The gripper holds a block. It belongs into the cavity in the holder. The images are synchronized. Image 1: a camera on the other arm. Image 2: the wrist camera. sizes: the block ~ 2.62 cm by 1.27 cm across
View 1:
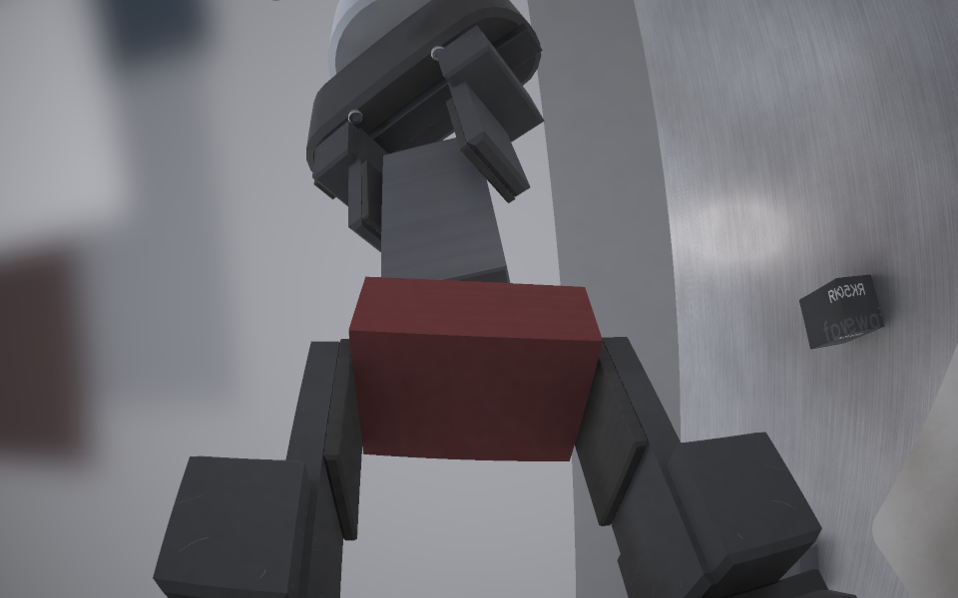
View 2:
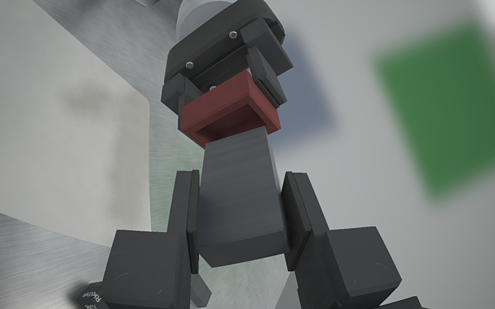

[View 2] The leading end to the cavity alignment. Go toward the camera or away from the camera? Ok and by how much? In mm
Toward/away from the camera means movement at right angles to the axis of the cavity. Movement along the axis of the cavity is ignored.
away, 2 mm

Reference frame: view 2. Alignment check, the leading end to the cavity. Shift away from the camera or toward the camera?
away

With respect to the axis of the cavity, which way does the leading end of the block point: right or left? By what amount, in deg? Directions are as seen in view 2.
right, 2°

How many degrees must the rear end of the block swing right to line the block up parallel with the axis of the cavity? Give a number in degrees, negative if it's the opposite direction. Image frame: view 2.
2

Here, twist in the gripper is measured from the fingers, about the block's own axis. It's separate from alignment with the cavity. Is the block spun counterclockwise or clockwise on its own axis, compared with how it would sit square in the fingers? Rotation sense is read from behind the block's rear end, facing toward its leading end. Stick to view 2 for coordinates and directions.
counterclockwise

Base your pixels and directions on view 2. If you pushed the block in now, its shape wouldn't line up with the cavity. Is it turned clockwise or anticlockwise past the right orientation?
It's turned clockwise past it.

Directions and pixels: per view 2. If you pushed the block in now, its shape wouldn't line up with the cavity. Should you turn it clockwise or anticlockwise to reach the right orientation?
Turn it anticlockwise.

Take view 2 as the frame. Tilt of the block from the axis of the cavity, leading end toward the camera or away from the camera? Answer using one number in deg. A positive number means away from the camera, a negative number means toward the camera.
16

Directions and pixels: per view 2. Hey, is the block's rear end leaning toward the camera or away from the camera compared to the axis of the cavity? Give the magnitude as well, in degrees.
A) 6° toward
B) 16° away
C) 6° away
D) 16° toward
D

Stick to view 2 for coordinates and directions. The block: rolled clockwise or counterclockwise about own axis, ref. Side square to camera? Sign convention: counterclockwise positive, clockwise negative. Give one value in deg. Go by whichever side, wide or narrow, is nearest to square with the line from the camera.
17

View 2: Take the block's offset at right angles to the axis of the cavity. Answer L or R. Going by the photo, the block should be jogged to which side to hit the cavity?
L

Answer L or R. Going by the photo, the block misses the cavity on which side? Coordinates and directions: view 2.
R

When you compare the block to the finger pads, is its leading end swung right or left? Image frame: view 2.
right

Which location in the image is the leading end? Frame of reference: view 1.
[450, 301]

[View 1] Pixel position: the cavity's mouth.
[469, 338]

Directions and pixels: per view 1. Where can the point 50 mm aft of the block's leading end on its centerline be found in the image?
[434, 166]

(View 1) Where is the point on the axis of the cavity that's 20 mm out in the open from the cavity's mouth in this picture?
[469, 282]

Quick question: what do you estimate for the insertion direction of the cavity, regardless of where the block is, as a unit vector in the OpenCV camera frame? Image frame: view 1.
[0.00, 0.55, -0.83]

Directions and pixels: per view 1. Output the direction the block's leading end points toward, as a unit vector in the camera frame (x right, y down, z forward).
[0.12, 0.75, -0.65]

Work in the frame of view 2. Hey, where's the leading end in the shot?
[239, 145]

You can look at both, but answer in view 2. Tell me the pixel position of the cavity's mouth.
[230, 128]

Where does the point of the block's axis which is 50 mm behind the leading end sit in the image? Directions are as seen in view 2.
[243, 243]

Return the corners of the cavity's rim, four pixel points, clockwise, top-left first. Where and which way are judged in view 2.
[194, 132], [248, 103], [267, 124], [215, 149]

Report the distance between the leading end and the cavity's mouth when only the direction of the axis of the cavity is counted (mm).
12 mm

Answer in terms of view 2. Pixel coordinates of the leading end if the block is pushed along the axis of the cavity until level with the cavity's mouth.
[237, 125]

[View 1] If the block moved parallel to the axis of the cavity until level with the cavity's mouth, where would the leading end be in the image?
[448, 337]

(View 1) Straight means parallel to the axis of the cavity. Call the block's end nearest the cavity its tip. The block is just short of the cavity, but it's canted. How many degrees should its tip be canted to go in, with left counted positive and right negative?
+7°

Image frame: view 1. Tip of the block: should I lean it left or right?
Left.
